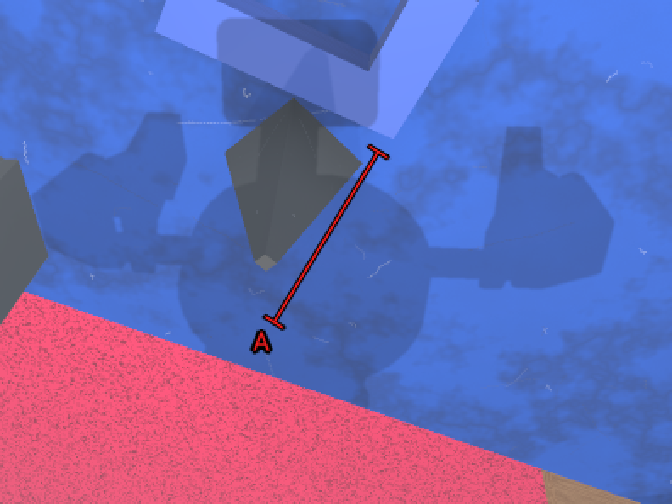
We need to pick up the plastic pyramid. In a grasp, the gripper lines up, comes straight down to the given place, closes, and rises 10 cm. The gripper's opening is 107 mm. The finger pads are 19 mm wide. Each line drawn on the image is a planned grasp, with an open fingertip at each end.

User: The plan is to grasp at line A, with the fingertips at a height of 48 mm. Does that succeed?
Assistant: No
